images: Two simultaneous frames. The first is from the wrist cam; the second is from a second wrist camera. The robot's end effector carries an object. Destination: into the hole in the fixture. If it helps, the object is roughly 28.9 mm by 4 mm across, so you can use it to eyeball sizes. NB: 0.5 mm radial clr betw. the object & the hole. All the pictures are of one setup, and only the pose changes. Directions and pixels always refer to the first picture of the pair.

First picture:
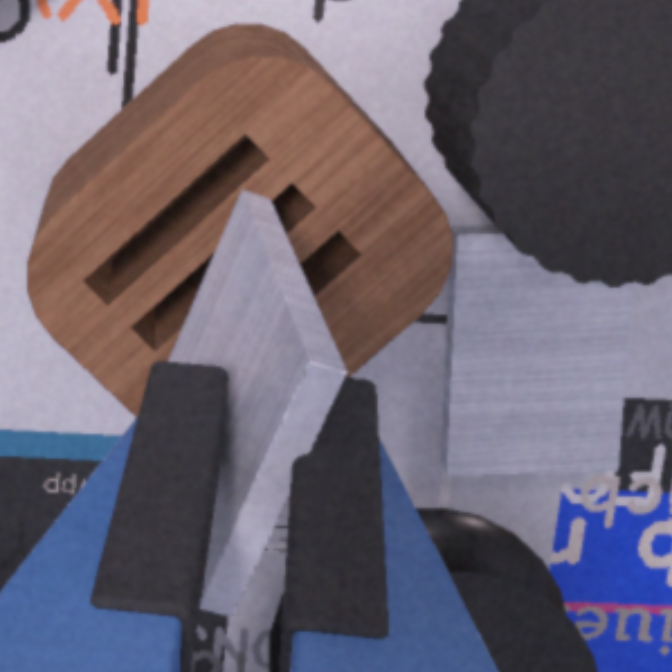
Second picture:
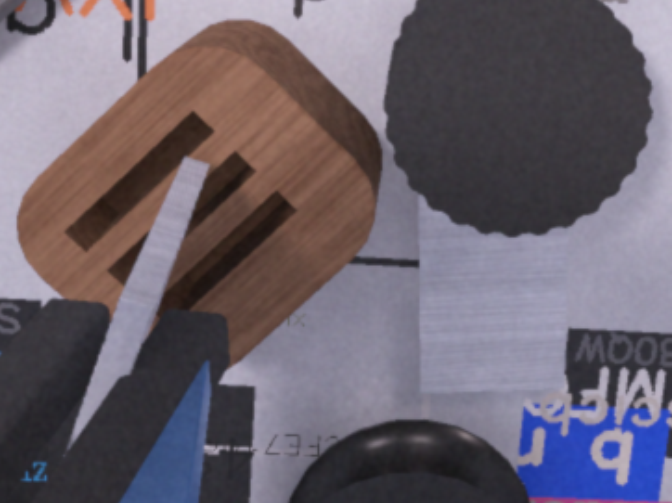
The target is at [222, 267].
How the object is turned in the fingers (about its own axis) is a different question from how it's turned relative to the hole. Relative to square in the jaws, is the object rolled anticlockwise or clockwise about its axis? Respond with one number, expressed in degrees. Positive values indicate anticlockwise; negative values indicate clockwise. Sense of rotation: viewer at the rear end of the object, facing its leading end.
-20
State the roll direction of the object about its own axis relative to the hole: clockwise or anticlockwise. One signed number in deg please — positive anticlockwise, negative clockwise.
26
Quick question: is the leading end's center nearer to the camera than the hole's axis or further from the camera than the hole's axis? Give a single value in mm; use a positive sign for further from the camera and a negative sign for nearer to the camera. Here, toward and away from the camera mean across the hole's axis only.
2
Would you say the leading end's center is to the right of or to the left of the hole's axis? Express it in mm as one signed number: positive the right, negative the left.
-2

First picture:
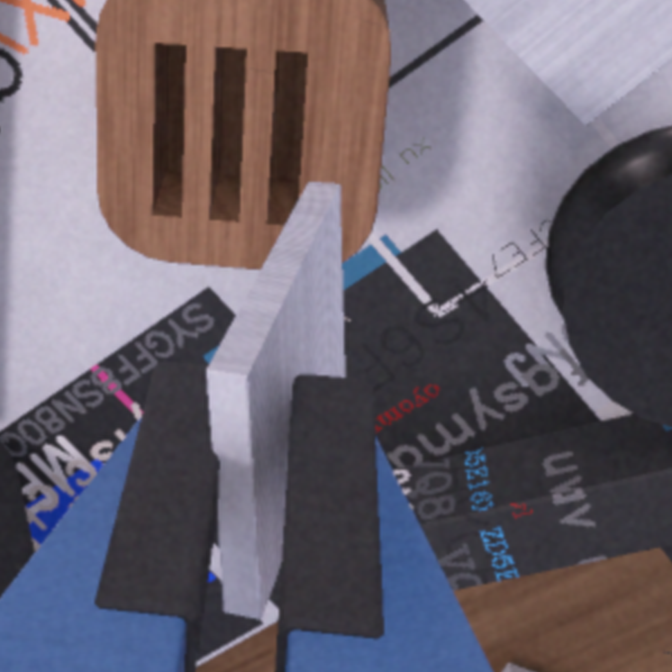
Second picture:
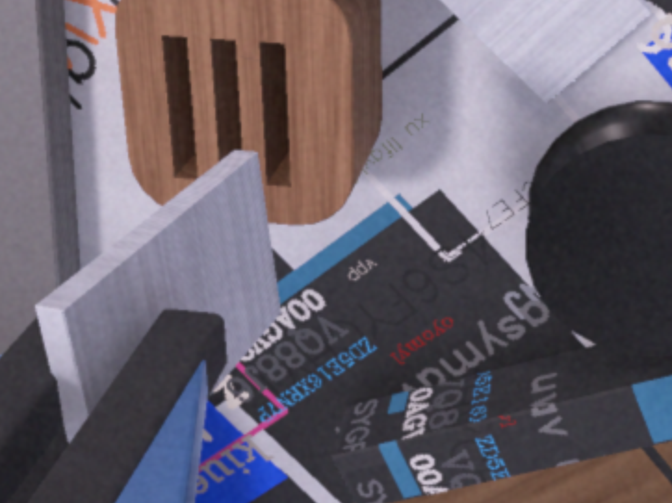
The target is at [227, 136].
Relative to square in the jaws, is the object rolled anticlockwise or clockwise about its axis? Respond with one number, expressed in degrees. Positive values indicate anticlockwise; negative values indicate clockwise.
5
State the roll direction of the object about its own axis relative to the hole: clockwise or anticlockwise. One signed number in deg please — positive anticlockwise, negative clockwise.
5
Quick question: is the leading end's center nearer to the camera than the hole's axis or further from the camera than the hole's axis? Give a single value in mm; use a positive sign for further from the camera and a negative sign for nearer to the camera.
5
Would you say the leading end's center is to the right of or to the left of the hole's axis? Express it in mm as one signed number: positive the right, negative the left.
17
